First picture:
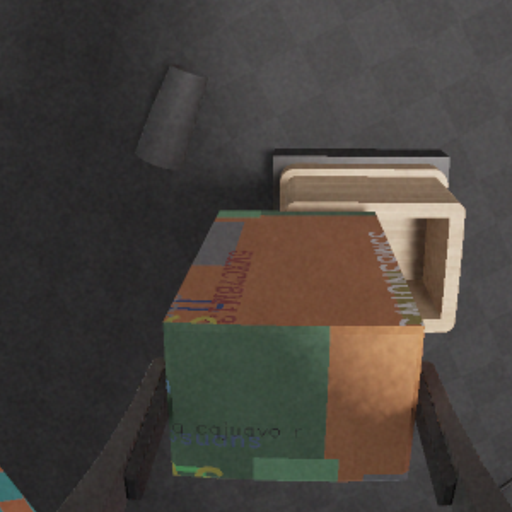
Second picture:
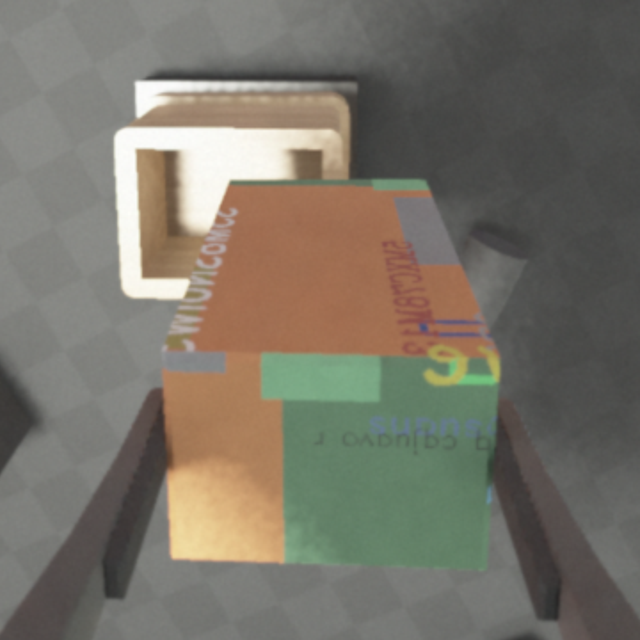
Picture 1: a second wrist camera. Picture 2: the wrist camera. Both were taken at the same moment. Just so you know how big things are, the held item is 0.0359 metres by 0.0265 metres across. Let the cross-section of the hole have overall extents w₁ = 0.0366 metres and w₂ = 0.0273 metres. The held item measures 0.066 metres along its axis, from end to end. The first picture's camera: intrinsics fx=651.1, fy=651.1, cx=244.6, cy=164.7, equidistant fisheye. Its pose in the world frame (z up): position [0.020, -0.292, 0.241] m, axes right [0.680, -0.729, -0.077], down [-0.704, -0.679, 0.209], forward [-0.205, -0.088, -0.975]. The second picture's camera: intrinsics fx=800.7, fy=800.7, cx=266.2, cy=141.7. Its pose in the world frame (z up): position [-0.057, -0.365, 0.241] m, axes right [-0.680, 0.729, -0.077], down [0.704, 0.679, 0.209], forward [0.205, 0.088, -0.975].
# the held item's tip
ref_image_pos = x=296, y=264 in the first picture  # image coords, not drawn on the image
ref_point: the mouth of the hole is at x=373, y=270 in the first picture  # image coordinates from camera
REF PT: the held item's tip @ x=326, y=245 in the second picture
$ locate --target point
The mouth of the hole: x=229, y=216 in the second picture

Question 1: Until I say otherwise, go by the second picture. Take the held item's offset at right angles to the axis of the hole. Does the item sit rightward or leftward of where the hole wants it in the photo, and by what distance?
Rightward, 19.5 mm
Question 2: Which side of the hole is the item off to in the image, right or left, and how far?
Right, 19.5 mm
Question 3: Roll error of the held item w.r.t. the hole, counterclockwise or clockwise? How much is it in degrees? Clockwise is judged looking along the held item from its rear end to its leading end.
0°
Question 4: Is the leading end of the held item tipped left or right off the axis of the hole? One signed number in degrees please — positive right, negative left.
-1
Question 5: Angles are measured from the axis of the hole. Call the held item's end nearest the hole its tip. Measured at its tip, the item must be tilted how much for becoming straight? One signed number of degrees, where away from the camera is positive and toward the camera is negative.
+2°
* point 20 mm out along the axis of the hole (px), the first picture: x=383, y=303
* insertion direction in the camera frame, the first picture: [0.08, -0.21, 0.97]
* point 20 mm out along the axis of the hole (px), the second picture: x=214, y=250
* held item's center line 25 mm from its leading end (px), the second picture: x=326, y=303
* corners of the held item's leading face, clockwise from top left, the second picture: x=234, y=181, x=419, y=183, x=415, y=307, x=237, y=304
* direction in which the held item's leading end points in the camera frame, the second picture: [0.07, -0.25, 0.97]
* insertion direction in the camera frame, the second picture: [0.08, -0.21, 0.97]
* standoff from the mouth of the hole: 5.9 mm
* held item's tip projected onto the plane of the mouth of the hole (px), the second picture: x=326, y=235
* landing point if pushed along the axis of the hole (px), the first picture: x=296, y=256
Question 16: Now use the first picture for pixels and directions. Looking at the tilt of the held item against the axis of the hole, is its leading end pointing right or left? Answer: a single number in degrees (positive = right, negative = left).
0
